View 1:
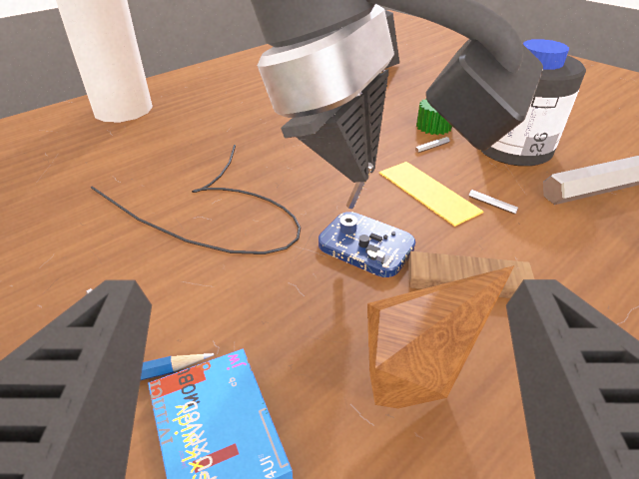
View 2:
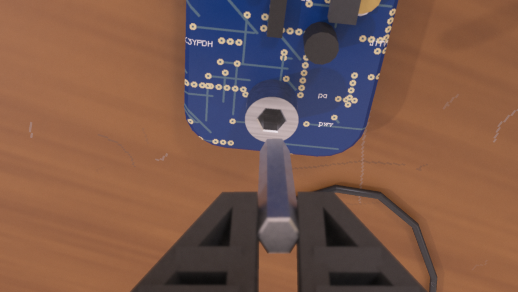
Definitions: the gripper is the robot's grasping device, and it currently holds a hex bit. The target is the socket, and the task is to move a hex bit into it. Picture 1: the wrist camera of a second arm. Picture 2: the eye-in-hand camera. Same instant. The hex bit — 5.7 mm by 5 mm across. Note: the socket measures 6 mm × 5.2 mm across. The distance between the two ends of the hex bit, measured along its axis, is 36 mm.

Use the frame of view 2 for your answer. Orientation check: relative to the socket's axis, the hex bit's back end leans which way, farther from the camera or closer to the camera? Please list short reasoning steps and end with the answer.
If it were straight, the hex bit would be seen about 35° from end-on
It's seen about 17° from end-on
Its back end leans 35 - 17 = 18° closer to the camera, so its leading end points farther from the camera
Final answer: Closer
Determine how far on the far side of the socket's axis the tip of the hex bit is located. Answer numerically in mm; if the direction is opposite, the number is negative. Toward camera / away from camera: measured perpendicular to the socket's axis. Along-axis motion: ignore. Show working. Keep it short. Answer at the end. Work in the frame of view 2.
View 2: leading end at (274, 150), socket at (271, 120)
View 1: leading end at (350, 206), socket at (348, 220)
Let g be the gap along the axis, d the offset away from view 2's camera, and s the offset to the right in view 2
s ≈ 0.6 mm
In view 2 it looks 5.8 mm out along the axis: 0.52 g + 0.85 d = 5.8
In view 1 it looks 8.9 mm out along the axis: 0.79 g + 0.23 d - 0.57 s = 8.9
Solving: g = 11.8 mm, d = -0.4 mm
Final answer: -0.4
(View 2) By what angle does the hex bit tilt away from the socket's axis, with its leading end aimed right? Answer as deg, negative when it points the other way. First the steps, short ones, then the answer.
Leading end at (274, 150)
30 mm back along its center line: (277, 216)
If it were straight, that would be at (274, 269)
The difference has a component of 2.9 px right
At about 7.11 px/mm, that's 2.9 / 7.11 = 0.4 mm
Its back end leans asin(0.4 / 30) = 1° that way, so its leading end points left
Final answer: -1
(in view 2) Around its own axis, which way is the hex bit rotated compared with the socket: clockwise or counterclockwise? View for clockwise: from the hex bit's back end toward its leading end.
Counterclockwise
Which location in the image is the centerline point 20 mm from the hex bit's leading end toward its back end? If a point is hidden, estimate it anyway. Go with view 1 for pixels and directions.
(360, 184)
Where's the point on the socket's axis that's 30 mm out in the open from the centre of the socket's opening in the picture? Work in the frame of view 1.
(351, 182)
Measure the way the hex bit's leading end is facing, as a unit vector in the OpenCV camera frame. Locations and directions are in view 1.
[-0.25, 0.63, 0.74]
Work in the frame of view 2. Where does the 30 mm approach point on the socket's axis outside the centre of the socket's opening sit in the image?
(270, 215)
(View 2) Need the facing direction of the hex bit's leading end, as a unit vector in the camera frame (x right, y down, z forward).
[0.01, -0.29, 0.96]
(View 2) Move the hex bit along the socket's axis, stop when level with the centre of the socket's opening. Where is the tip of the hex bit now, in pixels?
(274, 118)
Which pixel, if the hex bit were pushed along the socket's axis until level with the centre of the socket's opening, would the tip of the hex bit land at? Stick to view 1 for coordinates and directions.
(349, 220)
